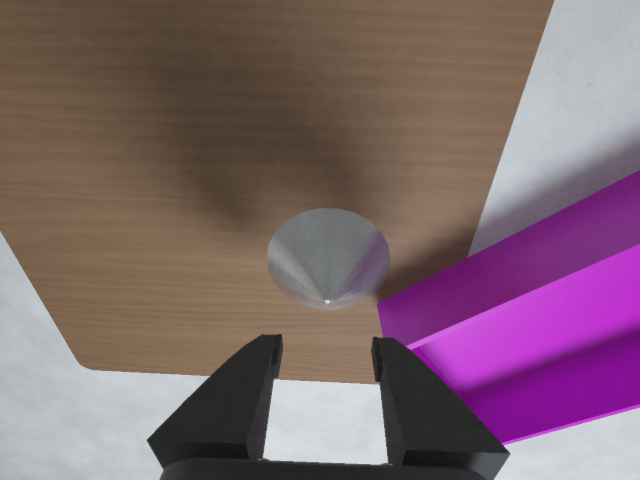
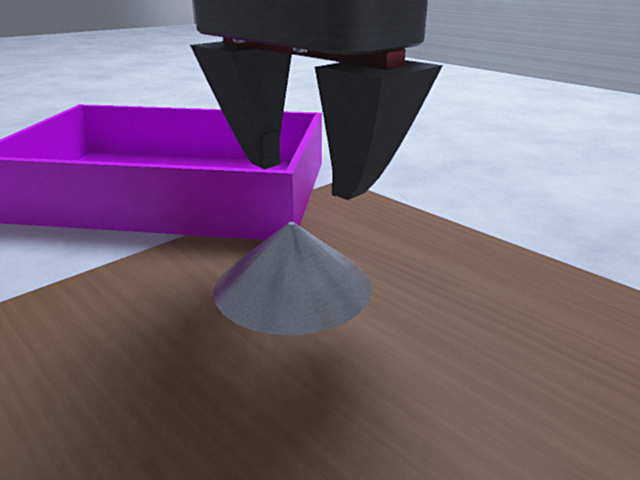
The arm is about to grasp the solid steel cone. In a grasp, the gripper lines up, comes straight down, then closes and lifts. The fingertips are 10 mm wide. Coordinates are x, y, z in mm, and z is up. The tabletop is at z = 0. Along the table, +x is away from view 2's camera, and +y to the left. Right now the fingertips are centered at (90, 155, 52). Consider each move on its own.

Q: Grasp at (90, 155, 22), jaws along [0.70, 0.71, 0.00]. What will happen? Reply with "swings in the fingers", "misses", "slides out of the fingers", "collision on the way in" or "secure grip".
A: slides out of the fingers

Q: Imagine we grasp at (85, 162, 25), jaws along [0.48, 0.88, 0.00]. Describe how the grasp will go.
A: It slips out of the fingers as they lift.

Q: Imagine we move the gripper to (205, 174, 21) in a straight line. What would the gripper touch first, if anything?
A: The tray

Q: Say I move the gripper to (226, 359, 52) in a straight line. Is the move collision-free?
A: Yes.

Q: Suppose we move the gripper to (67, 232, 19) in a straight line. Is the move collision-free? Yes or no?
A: Yes

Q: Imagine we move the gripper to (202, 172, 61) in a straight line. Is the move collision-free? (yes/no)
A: yes
